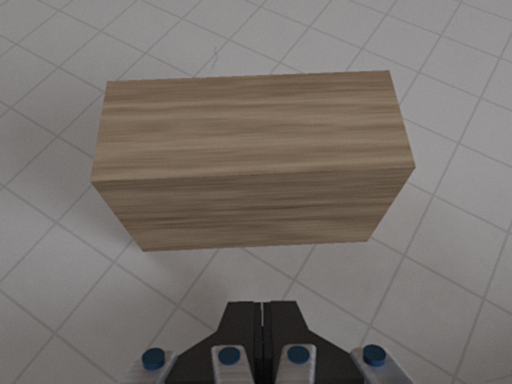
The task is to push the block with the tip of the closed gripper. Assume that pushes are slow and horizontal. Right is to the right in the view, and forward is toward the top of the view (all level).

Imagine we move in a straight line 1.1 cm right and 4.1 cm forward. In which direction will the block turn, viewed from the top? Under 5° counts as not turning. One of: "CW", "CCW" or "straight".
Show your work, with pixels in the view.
The push goes from [262, 334] to [297, 193].
In the view, it goes mostly up.
The center of mass is at [252, 170]. Projected to the push's height, it's at [253, 189].
The push's line passes right of the center of mass.
Pushing up, right of the center of mass, turns it counterclockwise.
Answer: CCW
